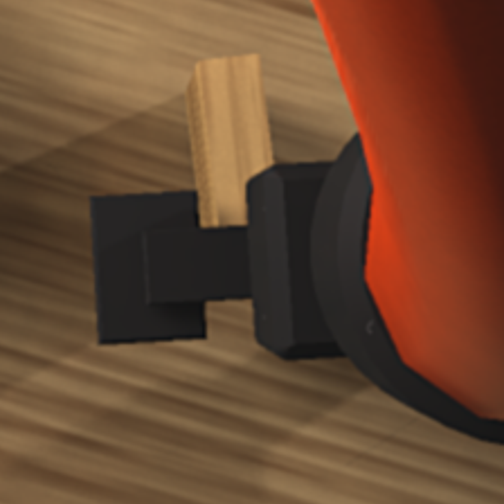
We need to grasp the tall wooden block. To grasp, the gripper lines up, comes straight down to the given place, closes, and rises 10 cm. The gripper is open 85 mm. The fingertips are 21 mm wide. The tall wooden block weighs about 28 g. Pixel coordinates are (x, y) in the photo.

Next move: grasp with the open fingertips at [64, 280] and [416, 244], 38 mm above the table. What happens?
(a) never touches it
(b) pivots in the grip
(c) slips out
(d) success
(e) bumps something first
d
